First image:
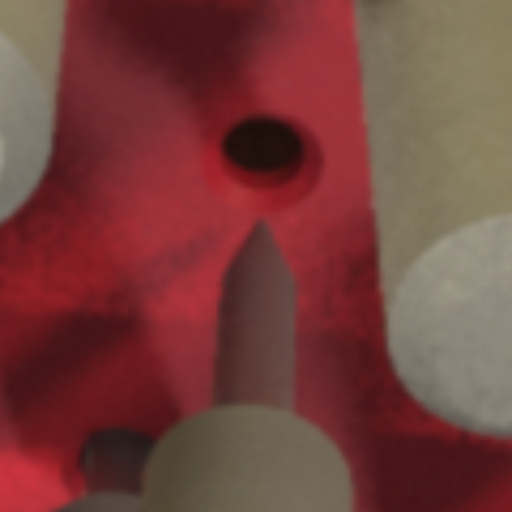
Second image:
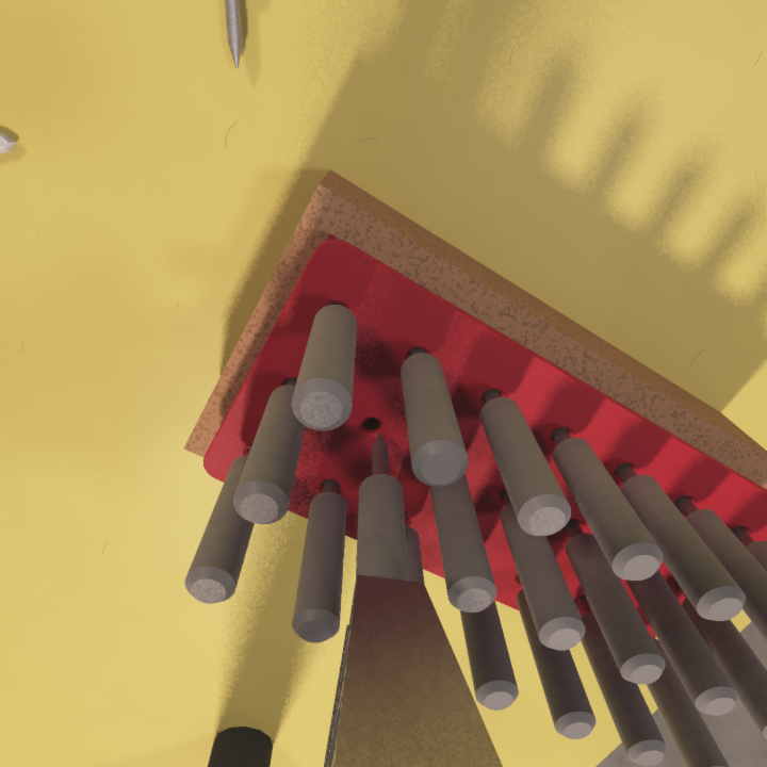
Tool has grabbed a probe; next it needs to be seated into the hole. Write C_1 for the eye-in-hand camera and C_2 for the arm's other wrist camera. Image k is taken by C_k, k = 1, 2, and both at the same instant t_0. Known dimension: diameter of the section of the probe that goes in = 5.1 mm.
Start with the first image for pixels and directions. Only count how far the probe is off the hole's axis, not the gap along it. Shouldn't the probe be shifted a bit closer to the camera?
Yes

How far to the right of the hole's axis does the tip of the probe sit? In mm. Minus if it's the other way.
-0.2

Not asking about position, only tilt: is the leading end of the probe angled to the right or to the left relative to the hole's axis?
right

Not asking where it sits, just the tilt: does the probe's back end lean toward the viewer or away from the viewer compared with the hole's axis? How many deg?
0°
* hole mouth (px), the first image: (262, 162)
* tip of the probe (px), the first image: (261, 223)
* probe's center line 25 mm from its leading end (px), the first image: (249, 449)
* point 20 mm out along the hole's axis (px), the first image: (267, 330)
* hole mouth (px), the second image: (371, 427)
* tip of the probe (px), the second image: (380, 434)
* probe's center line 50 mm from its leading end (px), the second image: (381, 547)
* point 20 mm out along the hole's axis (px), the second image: (372, 461)
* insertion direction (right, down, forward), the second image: [-0.02, -0.44, 0.90]
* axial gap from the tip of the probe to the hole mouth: 3.5 mm
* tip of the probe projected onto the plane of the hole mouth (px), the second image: (379, 428)
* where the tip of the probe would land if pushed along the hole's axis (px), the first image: (260, 196)

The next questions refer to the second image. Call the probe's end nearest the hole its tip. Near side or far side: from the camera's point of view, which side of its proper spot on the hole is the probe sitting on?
Far side

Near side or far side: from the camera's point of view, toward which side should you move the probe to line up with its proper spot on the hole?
Near side
